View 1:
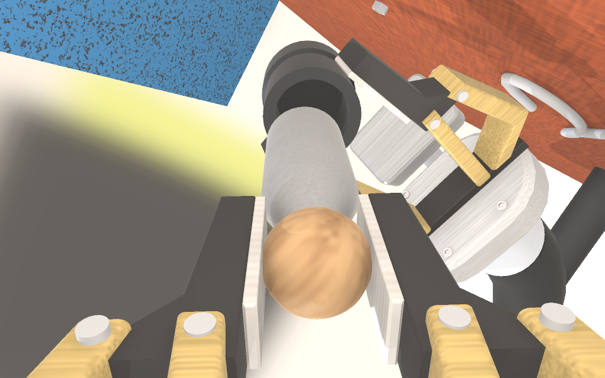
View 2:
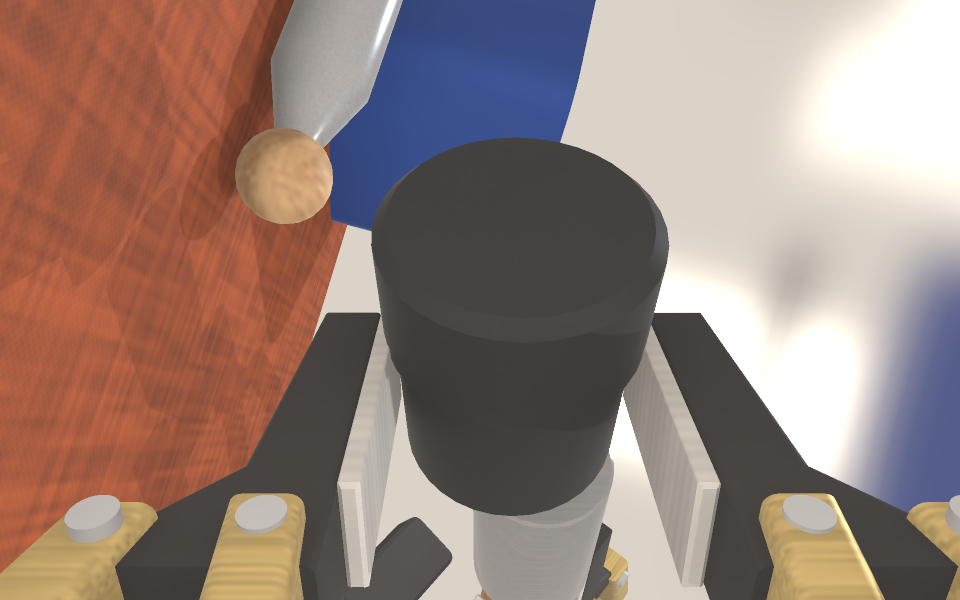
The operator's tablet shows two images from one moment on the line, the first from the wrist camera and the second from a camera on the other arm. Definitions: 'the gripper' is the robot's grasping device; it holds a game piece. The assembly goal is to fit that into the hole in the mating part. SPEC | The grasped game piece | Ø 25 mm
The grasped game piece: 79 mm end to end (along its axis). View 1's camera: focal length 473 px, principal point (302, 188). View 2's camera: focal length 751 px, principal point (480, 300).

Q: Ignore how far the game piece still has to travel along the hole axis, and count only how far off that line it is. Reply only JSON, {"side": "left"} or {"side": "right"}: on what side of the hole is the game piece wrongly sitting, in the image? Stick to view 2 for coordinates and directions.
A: {"side": "right"}
